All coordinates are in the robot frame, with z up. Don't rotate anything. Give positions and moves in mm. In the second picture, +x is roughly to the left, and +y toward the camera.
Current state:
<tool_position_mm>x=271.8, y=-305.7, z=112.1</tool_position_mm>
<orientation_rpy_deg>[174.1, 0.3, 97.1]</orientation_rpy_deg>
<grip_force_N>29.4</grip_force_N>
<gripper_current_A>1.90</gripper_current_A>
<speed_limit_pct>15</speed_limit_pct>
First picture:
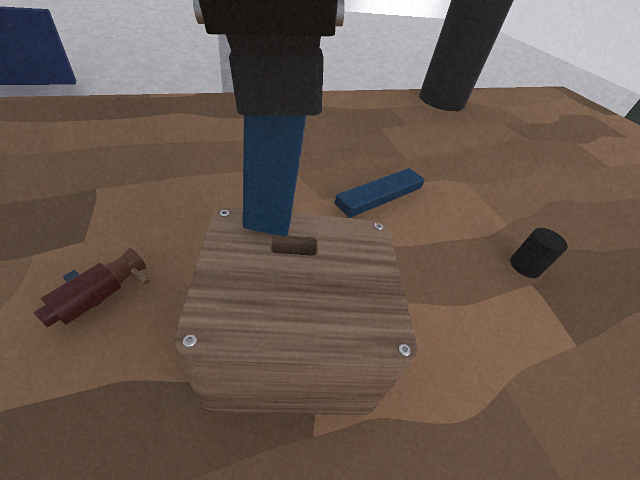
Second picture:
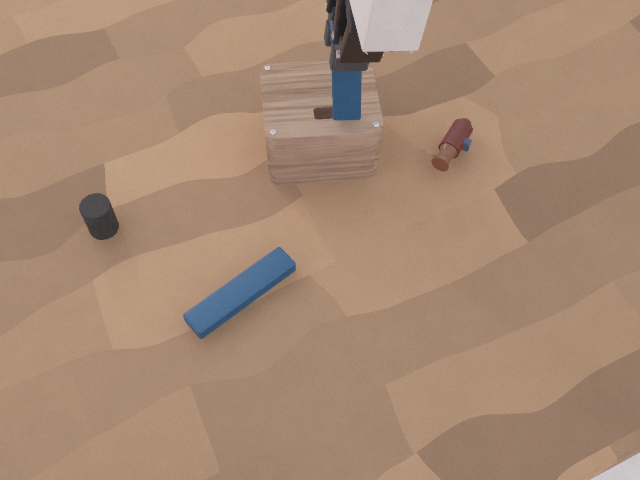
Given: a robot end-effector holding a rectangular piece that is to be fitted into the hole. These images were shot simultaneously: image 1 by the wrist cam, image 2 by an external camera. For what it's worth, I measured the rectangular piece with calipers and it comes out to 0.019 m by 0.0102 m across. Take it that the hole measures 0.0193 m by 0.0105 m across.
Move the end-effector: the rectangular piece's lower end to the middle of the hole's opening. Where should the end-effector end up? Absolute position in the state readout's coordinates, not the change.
x=284.3, y=-311.3, z=109.2

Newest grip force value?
29.4 N
